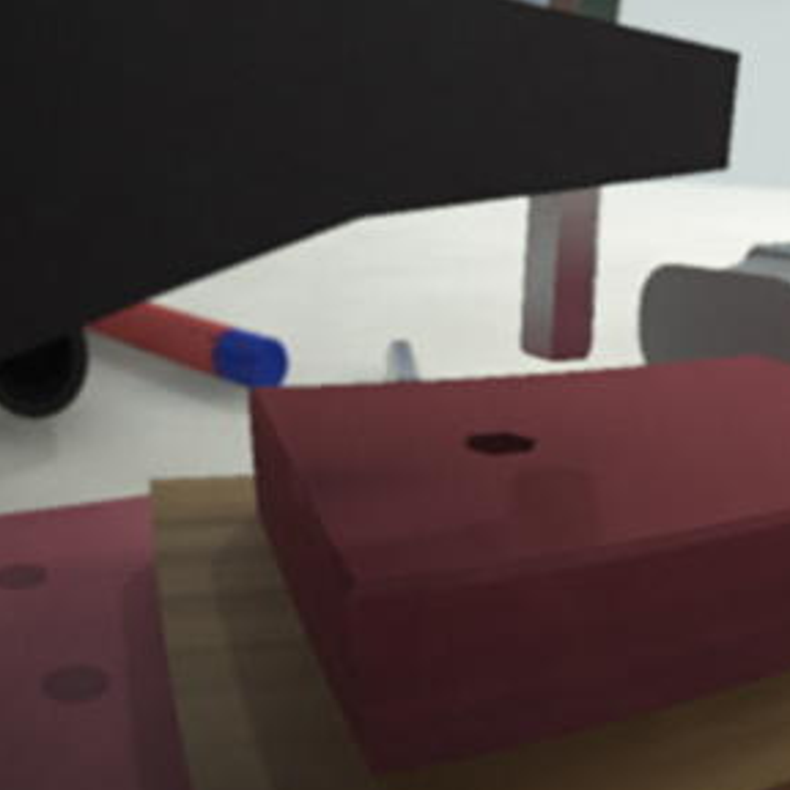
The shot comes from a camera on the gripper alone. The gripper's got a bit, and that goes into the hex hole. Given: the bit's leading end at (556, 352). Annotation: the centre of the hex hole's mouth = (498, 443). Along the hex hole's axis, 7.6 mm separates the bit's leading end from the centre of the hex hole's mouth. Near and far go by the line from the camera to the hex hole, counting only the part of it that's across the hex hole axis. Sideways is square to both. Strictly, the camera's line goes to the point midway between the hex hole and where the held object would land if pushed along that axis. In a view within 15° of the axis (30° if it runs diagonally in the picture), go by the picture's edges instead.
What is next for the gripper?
Swing the bit's rear end 2.1° left and 4.6° away from the camera, pivoting on its bottom. Turn it 2.3° counterclockwise, as seen from its rear end. Shift the bit 4.9 mm left and 0.8 mm toward the camera. Then guide it straight in.
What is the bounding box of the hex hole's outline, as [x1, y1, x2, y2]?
[460, 432, 536, 455]
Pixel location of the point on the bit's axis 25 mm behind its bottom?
(581, 45)
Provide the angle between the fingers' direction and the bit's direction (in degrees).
90.0°
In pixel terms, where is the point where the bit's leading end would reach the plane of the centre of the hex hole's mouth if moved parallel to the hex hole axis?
(557, 441)
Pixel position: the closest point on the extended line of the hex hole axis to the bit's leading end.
(497, 353)
